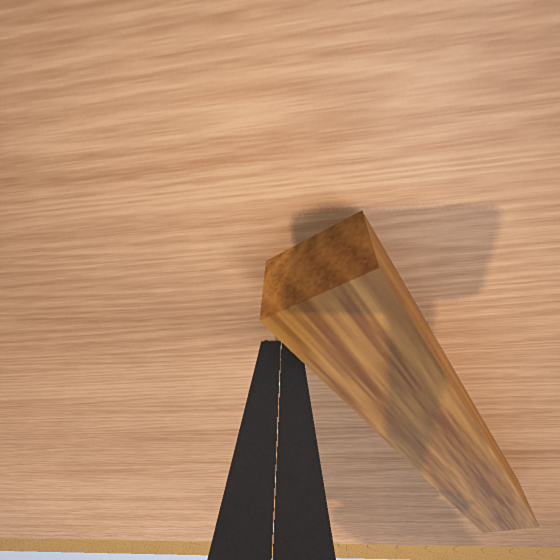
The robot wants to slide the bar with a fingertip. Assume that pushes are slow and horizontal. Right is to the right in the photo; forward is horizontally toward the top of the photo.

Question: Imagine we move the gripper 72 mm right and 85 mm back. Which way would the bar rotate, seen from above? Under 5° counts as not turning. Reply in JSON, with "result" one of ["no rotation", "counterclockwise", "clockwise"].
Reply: {"result": "no rotation"}
